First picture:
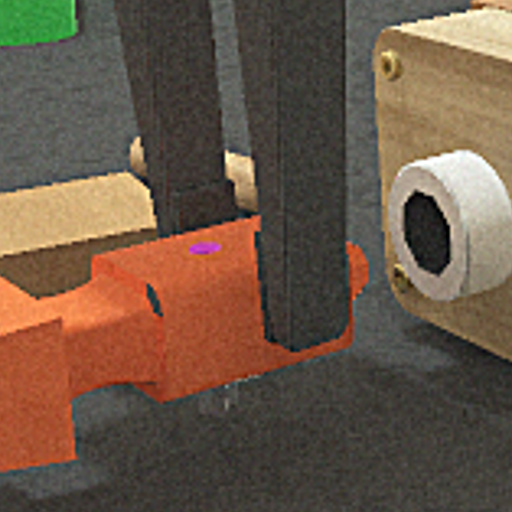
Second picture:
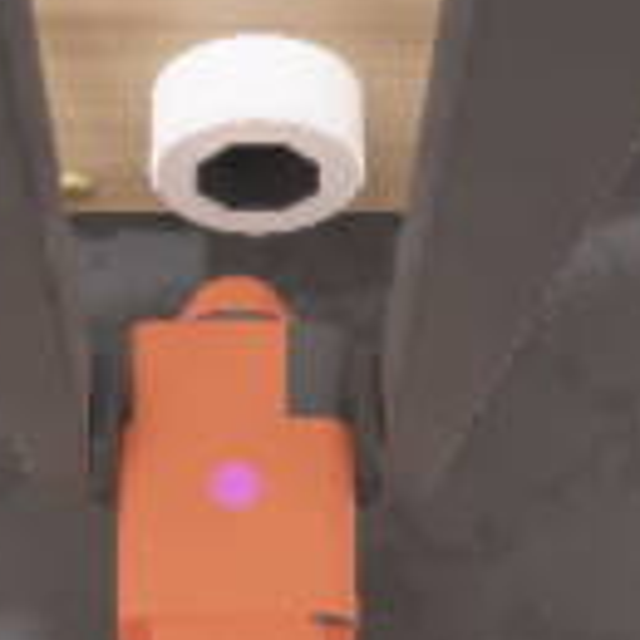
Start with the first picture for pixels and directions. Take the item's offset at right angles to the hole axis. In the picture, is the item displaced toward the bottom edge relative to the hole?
Yes
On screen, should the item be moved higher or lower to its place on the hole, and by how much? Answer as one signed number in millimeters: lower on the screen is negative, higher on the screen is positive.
+2 mm
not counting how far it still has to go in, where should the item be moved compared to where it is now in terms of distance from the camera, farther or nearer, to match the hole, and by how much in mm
nearer, 3 mm
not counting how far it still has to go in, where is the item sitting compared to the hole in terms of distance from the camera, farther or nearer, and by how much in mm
farther, 3 mm
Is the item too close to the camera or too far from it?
Too far
